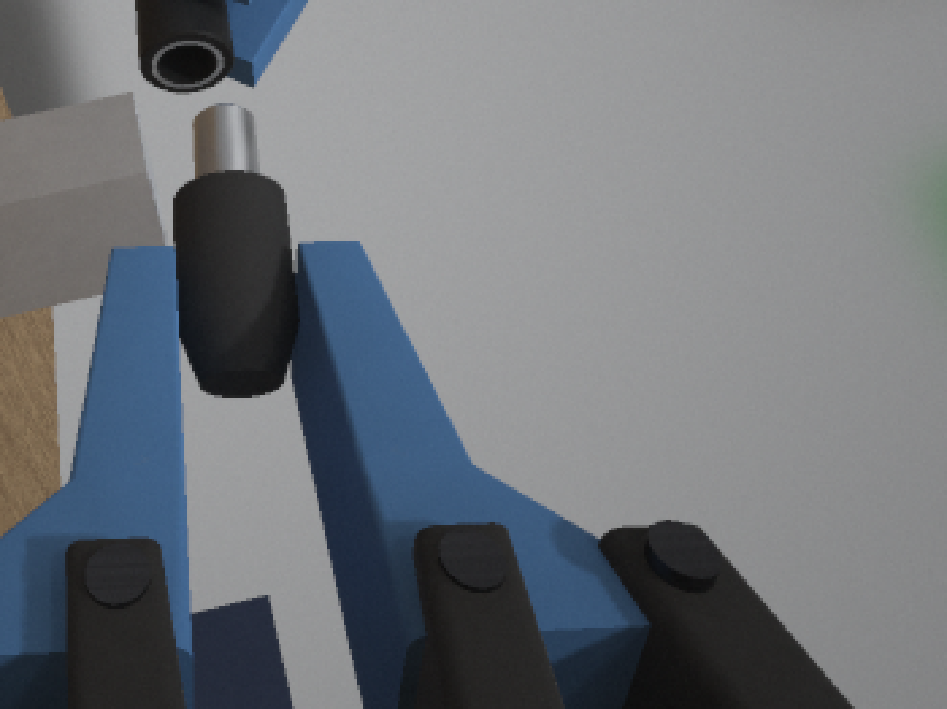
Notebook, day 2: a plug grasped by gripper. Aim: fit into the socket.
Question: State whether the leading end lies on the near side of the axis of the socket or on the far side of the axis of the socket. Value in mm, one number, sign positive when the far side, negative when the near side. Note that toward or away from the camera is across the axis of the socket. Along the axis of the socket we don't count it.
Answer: +1.3
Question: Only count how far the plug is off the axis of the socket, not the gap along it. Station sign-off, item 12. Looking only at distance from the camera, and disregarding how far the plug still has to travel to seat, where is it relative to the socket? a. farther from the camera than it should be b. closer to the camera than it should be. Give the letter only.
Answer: a
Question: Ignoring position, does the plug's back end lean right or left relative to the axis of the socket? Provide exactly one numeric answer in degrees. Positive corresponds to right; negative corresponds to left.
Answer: -3
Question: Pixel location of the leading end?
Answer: (223, 115)
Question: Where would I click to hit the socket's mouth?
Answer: (187, 64)
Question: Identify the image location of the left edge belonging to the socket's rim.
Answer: (156, 68)
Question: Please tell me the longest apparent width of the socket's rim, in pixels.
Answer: 61
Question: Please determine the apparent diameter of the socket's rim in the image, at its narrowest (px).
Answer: 39
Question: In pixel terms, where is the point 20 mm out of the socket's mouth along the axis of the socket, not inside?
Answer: (199, 178)
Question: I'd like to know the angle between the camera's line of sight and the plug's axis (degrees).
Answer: 54
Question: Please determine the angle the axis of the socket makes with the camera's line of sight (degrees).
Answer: 50
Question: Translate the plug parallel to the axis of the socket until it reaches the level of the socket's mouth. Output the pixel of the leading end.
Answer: (216, 67)
